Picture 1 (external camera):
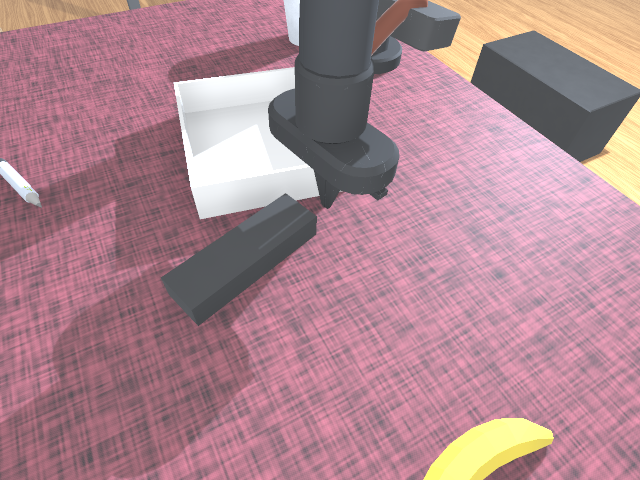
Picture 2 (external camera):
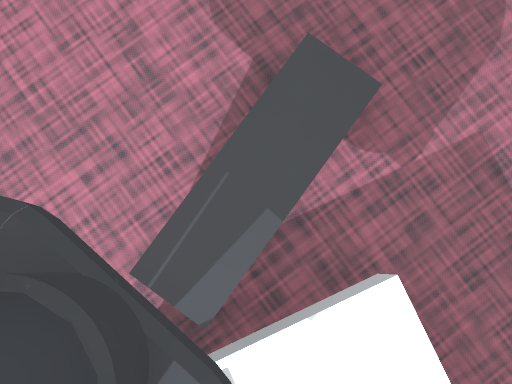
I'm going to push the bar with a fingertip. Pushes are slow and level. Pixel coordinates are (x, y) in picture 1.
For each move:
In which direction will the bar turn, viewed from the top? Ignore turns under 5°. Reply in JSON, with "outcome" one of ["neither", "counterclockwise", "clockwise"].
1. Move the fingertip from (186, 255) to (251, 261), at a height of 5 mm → {"outcome": "counterclockwise"}
